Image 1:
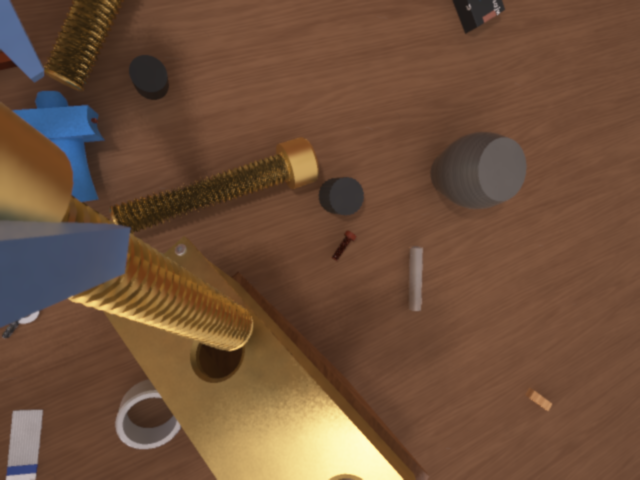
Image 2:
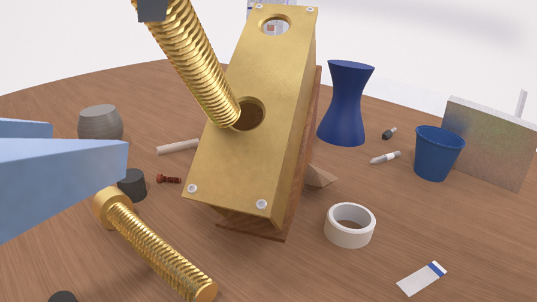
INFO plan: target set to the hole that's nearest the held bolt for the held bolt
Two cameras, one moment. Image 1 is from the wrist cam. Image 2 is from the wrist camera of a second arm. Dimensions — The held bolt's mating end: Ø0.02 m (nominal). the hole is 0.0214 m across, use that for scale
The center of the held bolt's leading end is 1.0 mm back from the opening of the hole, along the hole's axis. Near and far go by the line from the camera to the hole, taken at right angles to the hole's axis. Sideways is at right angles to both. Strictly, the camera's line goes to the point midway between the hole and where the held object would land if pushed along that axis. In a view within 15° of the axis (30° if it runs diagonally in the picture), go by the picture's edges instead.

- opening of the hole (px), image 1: (217, 352)
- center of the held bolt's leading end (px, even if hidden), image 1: (232, 327)
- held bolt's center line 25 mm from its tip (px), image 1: (206, 315)
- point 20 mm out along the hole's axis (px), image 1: (195, 347)
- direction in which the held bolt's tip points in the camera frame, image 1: [0.17, 0.41, 0.90]
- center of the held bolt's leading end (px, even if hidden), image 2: (225, 113)
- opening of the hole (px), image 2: (245, 113)
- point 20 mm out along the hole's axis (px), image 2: (237, 94)
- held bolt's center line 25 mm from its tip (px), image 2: (212, 91)
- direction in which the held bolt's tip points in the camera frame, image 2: [0.15, 0.37, 0.92]
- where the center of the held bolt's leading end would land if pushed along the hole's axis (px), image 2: (225, 114)
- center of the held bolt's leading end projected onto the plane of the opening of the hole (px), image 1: (233, 328)
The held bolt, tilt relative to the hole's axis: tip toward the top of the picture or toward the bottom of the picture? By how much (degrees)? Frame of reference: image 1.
down, 1.4°
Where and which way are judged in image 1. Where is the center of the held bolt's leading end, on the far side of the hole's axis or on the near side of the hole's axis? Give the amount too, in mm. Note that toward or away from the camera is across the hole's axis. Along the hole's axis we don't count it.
near side, 3.3 mm
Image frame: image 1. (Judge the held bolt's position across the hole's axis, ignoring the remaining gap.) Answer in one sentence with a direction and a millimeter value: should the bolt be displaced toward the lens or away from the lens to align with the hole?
It should be displaced 3.3 mm away from the lens.
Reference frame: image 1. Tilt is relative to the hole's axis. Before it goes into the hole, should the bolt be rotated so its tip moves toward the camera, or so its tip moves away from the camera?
It should be rotated so its tip moves away from the camera.
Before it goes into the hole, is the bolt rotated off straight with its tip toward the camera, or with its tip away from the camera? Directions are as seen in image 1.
It's rotated with its tip toward the camera.
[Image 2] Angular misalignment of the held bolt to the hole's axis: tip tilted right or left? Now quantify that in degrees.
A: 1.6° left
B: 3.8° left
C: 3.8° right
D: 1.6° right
D
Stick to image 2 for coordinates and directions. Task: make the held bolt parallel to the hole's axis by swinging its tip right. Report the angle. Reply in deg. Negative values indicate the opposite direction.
-1.6
